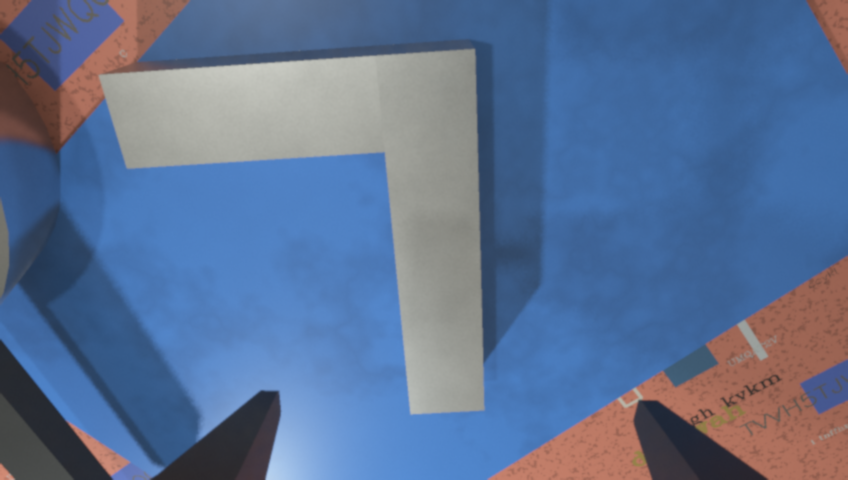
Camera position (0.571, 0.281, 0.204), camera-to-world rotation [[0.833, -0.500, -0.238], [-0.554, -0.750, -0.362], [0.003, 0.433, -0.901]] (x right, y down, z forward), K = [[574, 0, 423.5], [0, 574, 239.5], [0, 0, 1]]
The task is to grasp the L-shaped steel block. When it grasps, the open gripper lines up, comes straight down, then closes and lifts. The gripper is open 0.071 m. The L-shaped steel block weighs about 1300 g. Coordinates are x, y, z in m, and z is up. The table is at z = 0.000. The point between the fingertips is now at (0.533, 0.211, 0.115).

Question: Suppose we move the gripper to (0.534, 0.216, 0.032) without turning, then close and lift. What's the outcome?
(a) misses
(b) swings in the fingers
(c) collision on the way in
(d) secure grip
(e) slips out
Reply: a

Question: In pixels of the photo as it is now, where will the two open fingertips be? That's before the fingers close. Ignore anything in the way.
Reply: (330, 216) and (547, 223)

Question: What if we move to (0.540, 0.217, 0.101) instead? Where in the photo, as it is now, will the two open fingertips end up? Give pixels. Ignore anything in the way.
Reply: (301, 323) and (631, 332)

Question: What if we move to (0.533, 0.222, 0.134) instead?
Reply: (212, 439) and (647, 449)

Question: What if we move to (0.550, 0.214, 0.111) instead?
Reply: (344, 343) and (705, 352)

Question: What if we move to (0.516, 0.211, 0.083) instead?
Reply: (255, 345) and (532, 353)

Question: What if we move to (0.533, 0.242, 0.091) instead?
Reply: (213, 235) and (541, 245)

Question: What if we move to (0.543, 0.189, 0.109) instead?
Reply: (389, 428) and (713, 436)
